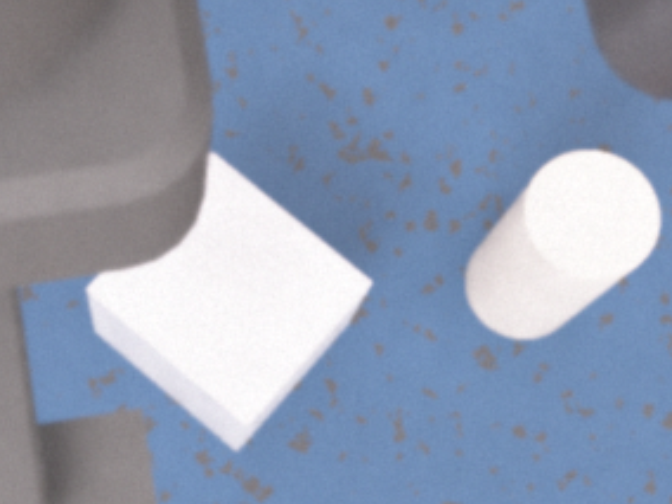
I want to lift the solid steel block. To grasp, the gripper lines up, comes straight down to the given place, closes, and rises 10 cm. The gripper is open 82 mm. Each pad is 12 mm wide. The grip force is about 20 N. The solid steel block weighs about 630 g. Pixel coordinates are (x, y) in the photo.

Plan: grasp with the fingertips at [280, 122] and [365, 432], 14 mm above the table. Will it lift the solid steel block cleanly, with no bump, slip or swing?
No
